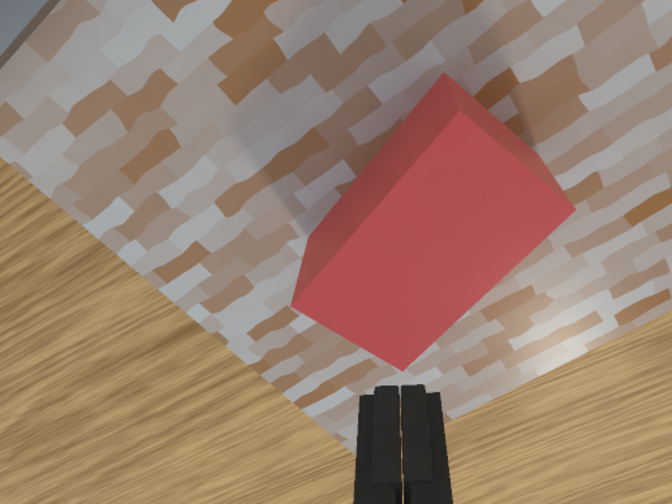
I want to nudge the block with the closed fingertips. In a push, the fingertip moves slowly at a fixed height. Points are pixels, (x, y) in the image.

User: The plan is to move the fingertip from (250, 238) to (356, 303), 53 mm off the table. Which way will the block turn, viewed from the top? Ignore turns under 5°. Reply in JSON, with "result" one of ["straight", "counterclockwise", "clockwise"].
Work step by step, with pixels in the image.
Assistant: In the image, it goes mostly right.
The center of mass is at (422, 225). Projected to the push's height, it's at (425, 251).
The push's line passes below the center of mass.
Pushing right, below the center of mass, turns it counterclockwise.
Answer: {"result": "counterclockwise"}
